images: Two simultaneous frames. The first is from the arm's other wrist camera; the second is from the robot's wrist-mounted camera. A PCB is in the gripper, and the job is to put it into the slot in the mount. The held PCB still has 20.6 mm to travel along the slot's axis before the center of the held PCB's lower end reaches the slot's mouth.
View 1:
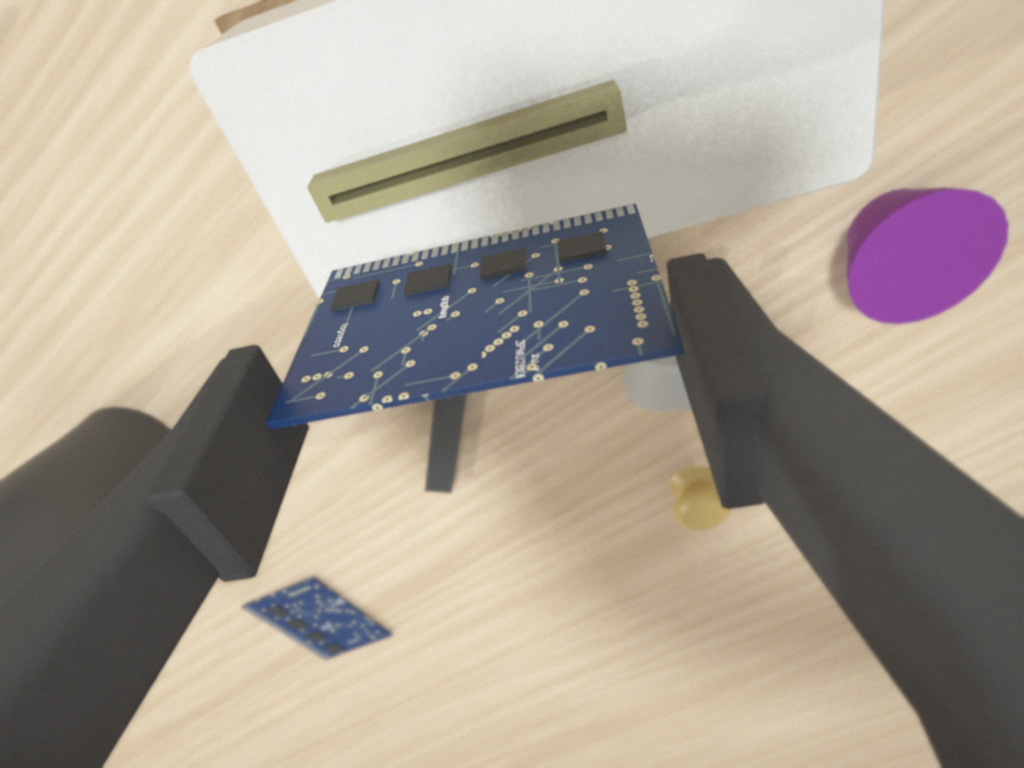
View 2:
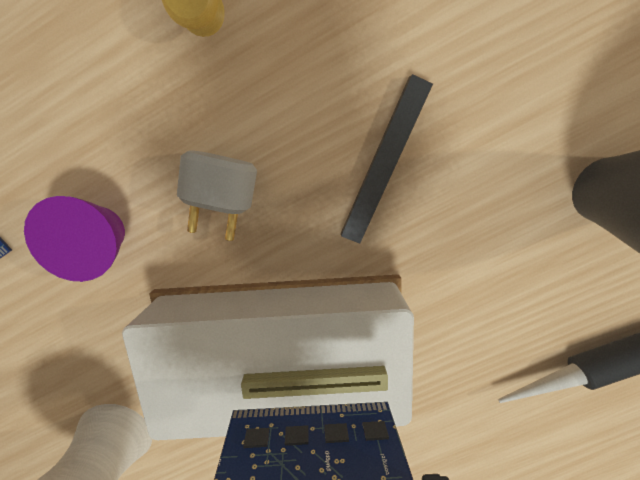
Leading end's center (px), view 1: (479, 241)
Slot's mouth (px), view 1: (464, 159)
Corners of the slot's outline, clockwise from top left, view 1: (329, 195), (604, 110), (606, 121), (334, 204)
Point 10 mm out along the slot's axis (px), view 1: (463, 177)
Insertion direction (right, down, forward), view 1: [-0.04, -0.63, 0.77]
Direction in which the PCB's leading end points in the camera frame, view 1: [0.00, -0.64, 0.77]
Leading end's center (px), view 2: (311, 406)
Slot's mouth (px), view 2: (314, 386)
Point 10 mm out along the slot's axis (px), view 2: (314, 403)
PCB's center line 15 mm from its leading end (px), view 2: (312, 441)
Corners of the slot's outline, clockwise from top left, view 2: (249, 388), (379, 381), (379, 385), (250, 392)
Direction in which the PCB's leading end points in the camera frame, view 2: [-0.06, -0.26, 0.96]
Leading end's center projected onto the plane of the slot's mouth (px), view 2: (312, 370)
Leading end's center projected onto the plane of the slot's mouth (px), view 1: (479, 197)
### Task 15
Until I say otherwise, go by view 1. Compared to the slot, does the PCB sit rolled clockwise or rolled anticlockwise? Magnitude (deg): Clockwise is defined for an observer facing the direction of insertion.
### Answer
2.8 degrees clockwise
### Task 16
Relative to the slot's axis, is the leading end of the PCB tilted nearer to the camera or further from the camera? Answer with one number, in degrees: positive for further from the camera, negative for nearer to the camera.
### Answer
-0.7
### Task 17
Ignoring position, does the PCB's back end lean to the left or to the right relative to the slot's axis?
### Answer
Left
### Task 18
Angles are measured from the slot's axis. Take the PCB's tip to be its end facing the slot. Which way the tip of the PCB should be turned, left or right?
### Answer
It should be turned to the left.
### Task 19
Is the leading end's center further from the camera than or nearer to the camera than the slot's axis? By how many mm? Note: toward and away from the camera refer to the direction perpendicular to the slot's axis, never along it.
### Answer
8 mm further
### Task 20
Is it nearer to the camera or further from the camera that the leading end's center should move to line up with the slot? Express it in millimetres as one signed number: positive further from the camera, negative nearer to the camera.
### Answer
-8
